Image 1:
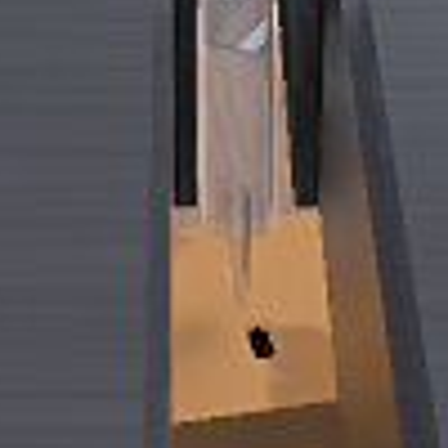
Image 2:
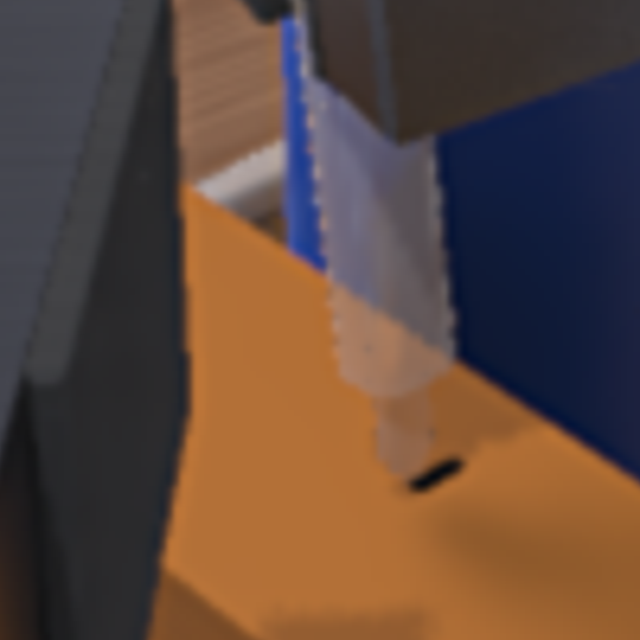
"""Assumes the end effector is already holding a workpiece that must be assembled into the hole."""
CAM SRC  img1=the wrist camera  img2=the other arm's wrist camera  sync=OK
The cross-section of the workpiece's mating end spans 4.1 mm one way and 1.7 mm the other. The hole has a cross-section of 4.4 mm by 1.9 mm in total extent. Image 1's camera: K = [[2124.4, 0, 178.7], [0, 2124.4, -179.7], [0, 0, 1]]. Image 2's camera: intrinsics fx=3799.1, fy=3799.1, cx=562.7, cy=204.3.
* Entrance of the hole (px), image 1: (260, 343)
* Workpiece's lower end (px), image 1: (238, 301)
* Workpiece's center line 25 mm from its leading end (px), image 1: (236, 58)
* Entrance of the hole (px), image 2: (437, 474)
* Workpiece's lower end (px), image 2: (409, 475)
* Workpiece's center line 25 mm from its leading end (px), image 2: (372, 155)
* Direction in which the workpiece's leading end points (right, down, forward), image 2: [0.07, 0.82, 0.57]
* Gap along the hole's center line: 2 mm
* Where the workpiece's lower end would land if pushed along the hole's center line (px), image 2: (413, 505)
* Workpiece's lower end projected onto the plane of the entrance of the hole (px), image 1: (238, 323)
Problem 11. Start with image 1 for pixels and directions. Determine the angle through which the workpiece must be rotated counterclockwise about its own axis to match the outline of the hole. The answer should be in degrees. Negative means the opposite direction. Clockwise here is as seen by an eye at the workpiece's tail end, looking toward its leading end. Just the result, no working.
1
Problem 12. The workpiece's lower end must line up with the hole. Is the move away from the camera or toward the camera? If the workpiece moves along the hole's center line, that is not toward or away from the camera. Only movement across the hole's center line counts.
Toward
